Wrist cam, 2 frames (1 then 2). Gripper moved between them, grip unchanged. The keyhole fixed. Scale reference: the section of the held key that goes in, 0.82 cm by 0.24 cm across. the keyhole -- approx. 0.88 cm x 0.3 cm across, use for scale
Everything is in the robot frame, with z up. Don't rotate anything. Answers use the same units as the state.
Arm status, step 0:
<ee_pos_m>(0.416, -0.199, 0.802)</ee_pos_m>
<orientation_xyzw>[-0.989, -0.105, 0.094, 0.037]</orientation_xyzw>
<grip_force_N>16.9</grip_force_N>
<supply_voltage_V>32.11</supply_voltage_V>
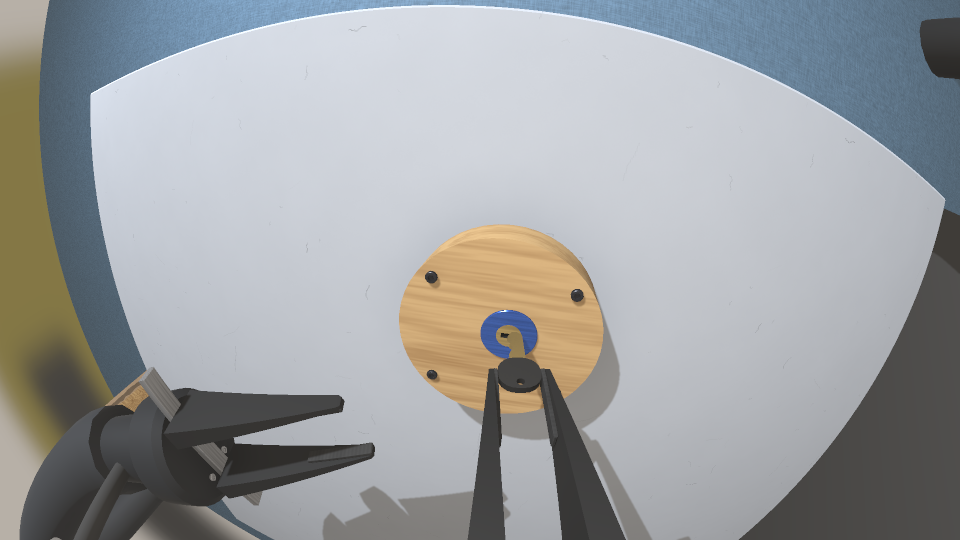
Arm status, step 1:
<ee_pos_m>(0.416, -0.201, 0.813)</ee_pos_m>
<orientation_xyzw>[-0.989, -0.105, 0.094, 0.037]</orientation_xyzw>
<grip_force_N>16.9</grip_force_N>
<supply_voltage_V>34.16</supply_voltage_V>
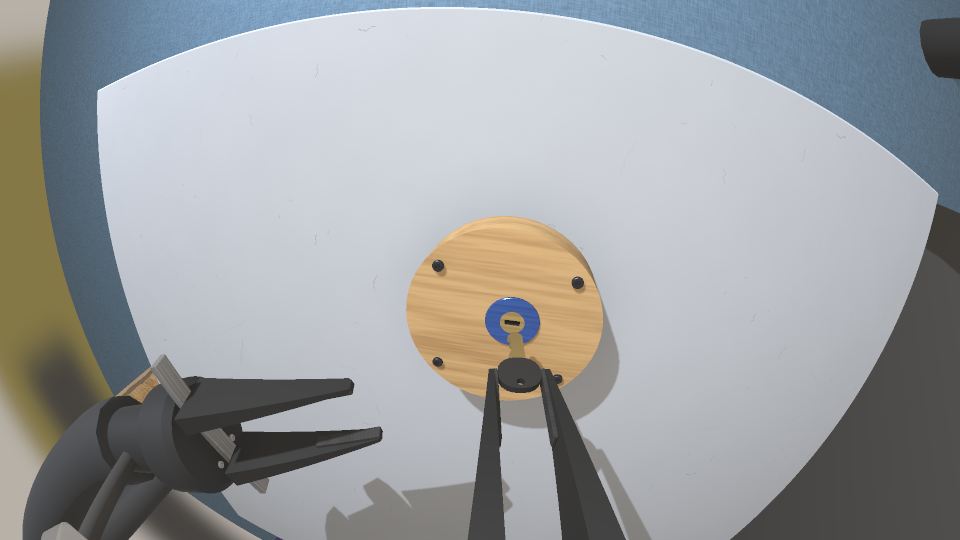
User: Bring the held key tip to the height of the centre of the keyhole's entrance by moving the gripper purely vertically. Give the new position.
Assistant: (0.416, -0.201, 0.802)
